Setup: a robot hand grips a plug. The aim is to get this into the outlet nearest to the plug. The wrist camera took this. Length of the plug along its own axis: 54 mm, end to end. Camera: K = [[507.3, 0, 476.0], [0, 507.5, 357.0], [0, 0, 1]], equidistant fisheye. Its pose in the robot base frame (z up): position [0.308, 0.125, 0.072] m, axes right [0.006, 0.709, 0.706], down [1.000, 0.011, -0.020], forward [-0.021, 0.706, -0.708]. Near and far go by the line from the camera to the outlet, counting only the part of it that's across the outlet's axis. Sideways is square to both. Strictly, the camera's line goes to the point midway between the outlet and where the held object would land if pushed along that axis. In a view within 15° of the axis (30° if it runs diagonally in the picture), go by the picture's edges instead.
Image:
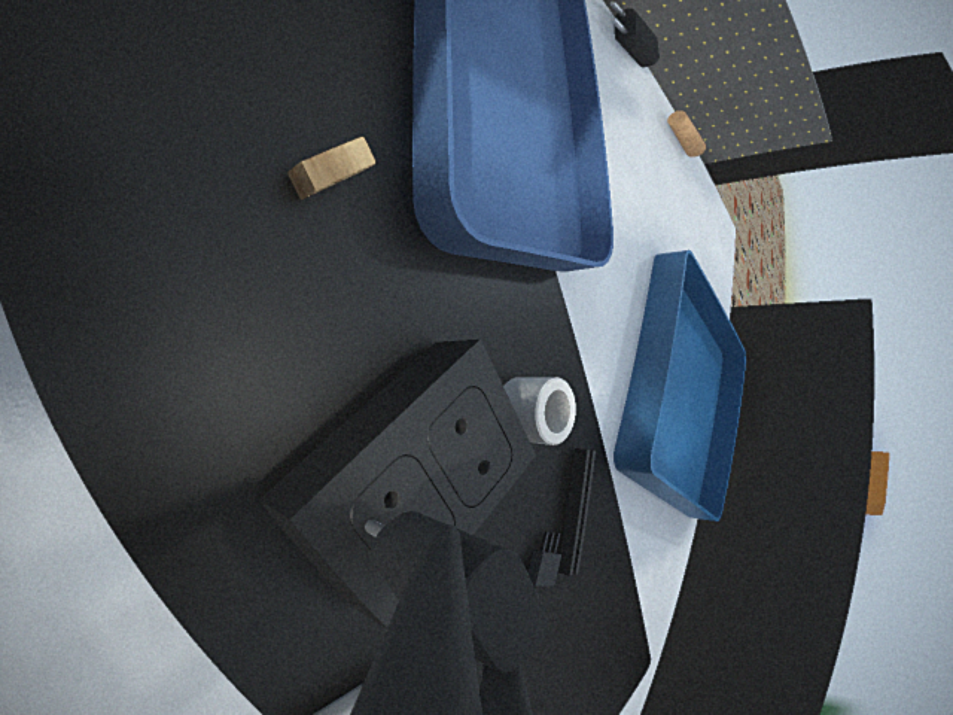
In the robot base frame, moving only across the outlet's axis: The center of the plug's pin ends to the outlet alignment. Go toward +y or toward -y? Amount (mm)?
+y, 9.2 mm

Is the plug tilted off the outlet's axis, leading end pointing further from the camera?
Yes

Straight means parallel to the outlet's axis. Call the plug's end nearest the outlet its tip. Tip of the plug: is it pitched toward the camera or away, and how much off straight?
Away, 3°

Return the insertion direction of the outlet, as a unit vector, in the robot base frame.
[0.00, 0.00, -1.00]

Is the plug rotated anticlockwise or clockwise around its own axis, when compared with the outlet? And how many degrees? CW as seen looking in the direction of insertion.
Clockwise, 6 degrees

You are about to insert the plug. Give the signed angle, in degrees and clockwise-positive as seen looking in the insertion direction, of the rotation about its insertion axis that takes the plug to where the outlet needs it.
-6°

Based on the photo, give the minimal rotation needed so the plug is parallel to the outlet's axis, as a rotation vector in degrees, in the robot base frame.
[-4, -1, 0]

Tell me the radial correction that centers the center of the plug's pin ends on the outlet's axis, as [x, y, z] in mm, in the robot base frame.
[-7.0, 9.2, 0.0]

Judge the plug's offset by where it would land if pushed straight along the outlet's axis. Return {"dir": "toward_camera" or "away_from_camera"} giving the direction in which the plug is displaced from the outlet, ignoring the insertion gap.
{"dir": "toward_camera"}

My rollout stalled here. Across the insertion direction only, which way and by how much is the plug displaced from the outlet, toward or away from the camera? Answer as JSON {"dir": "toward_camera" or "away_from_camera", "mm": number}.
{"dir": "toward_camera", "mm": 4.4}

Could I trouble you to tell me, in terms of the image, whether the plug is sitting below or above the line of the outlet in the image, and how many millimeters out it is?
Below, 10.7 mm

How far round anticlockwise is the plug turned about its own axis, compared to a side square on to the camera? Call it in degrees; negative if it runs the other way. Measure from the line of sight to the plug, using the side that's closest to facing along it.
-23

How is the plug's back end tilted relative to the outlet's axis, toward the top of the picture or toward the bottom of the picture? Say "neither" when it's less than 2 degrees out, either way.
Down

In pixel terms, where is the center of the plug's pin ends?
(384, 548)

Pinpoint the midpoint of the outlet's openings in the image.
(407, 521)

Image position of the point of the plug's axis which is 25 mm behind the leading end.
(432, 576)

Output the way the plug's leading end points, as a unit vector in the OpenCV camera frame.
[-0.65, 0.00, 0.76]

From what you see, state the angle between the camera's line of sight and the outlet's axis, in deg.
40 degrees

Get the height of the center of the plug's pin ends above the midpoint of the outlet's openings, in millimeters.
0.4 mm

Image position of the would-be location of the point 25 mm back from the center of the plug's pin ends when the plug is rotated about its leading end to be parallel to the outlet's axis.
(438, 572)

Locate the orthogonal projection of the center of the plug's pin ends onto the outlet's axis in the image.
(407, 521)

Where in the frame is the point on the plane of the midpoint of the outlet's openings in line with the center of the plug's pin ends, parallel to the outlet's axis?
(383, 548)
